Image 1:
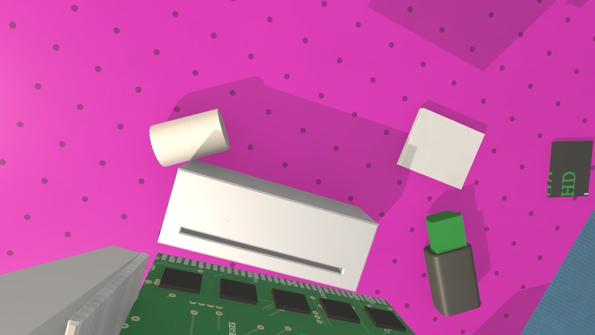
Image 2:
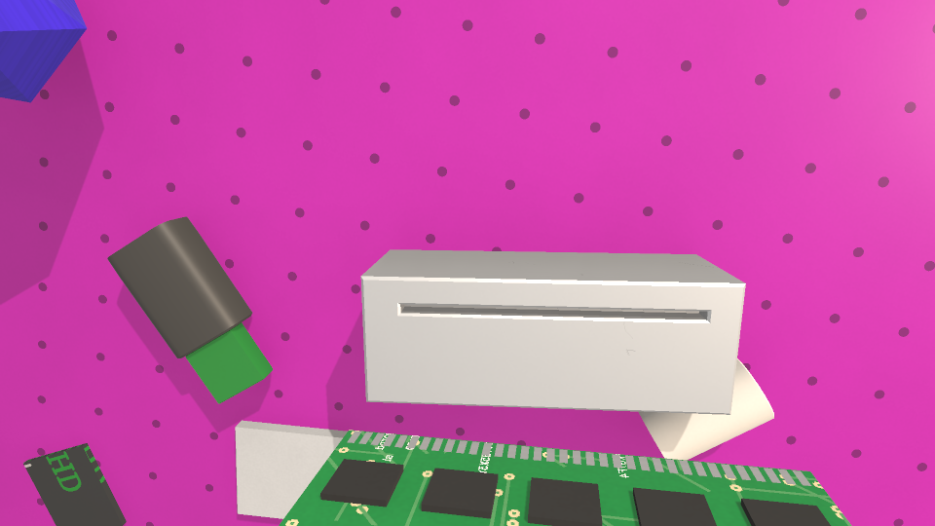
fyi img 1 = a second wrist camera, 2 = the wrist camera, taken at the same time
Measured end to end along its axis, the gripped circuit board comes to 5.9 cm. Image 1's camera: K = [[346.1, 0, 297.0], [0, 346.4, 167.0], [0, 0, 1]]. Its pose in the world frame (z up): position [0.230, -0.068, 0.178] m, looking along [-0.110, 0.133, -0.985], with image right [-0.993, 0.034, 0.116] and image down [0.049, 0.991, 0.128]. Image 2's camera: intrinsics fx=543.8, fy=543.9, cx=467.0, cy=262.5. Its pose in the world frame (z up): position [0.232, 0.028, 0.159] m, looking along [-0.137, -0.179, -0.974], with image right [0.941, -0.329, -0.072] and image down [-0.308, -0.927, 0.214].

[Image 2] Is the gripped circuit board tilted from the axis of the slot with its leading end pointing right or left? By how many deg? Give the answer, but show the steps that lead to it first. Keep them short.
Leading end at (564, 453)
10 mm back along its center line: (564, 492)
If it were straight, that would be at (571, 492)
The difference has a component of 6.4 px left
At about 7.11 px/mm, that's 6.4 / 7.11 = 0.9 mm
Its tail end leans asin(0.9 / 10) = 5° that way, so its leading end points right
So: Right, 5 degrees
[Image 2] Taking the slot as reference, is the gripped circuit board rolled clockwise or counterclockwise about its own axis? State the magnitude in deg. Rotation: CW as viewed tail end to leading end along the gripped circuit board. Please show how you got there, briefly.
Across its leading end, its midline runs from (357, 434) to (798, 474)
Matched to the slot, that would run from (357, 434) to (798, 474)
So it's rolled about 0°
So: 0 degrees
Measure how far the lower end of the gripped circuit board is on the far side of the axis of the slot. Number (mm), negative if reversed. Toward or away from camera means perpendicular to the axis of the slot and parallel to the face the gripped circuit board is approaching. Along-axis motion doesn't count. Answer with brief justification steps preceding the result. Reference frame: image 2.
Image 2: leading end at (564, 453), slot at (551, 312)
Image 1: leading end at (280, 280), slot at (264, 251)
Let g be the gap along the axis, d the offset away from image 2's camera, and s the offset to the right in image 2
s ≈ -3.2 mm
In image 2 it looks 22.0 mm out along the axis: 0.31 g + 0.95 d + 0.04 s = 22.0
In image 1 it looks 8.7 mm out along the axis: 0.36 g - 0.93 d - 0.11 s = 8.7
Solving: g = 45.2 mm, d = 8.5 mm
So: 8.5
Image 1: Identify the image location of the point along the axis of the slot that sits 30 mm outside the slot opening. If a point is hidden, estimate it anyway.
(266, 283)
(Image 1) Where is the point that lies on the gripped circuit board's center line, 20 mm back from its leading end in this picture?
(292, 318)
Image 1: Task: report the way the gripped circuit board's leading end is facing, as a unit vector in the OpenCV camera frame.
[-0.20, -0.15, 0.97]
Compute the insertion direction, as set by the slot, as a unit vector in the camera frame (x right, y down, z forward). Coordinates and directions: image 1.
[-0.12, -0.13, 0.99]
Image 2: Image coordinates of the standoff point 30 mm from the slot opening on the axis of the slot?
(563, 362)
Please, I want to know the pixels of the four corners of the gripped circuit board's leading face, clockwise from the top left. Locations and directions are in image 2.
(357, 430), (799, 469), (797, 479), (358, 438)
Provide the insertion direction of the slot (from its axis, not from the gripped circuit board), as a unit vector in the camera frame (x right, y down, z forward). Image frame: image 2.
[0.07, -0.21, 0.97]
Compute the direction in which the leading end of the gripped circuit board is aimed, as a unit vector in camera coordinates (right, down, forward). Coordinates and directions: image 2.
[0.16, -0.21, 0.96]
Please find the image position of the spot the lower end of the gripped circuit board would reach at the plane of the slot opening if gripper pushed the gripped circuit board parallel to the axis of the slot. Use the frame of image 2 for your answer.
(545, 348)
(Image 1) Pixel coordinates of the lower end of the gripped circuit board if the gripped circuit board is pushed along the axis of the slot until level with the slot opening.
(273, 232)
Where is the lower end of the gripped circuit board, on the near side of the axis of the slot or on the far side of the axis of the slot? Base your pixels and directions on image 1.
Near side
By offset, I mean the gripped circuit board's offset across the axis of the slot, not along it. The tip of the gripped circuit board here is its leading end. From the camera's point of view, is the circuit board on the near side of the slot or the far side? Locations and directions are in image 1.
The near side.
